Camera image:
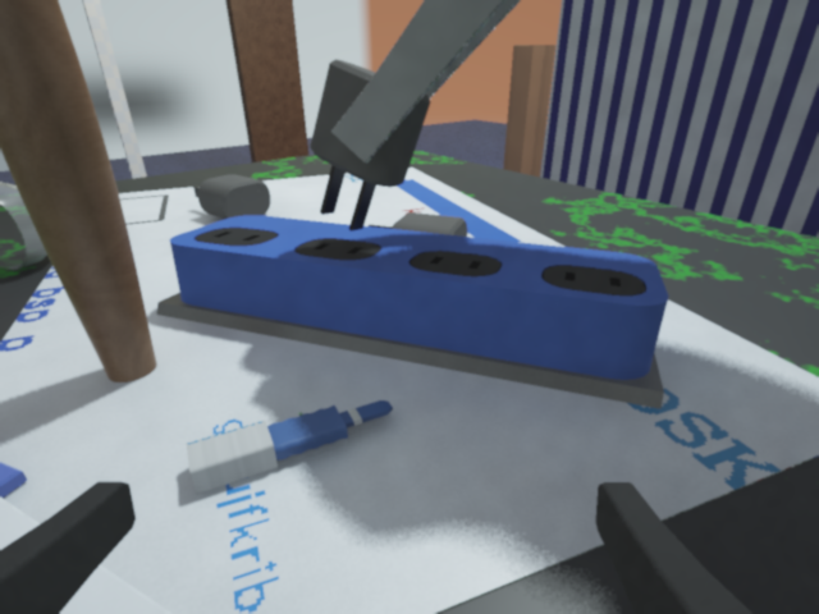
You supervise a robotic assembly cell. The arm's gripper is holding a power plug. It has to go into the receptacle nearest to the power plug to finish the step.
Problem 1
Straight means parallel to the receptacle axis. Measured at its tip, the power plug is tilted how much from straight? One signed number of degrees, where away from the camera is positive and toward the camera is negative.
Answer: +7°
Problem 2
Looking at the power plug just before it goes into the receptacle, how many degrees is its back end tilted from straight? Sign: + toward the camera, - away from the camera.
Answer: +7°
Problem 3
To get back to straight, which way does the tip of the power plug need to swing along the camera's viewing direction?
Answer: Toward the camera
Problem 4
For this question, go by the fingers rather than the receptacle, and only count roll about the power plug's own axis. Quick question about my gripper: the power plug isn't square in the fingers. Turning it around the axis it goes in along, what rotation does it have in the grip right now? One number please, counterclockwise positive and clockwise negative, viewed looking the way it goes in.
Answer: -28°
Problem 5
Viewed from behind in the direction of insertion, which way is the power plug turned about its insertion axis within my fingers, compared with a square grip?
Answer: Clockwise
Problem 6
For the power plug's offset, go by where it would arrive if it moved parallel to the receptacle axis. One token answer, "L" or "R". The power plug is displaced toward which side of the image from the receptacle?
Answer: R
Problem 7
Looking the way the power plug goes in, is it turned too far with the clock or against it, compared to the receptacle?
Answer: With it
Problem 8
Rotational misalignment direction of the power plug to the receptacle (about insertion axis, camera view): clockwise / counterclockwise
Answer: clockwise
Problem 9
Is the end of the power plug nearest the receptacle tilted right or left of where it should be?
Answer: left
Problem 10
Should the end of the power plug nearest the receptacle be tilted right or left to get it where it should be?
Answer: right
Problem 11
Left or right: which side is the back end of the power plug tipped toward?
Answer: Right
